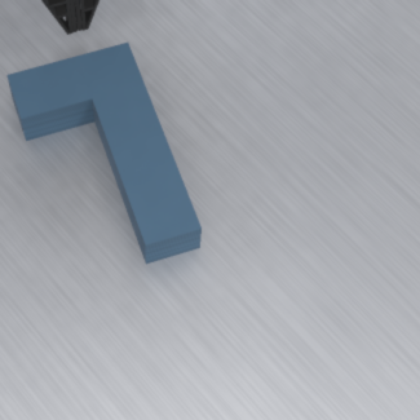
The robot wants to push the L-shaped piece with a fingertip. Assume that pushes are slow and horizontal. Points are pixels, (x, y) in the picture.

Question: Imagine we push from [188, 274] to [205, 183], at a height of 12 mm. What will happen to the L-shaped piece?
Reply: It slides, and turns counterclockwise by about 15° (seen from above).
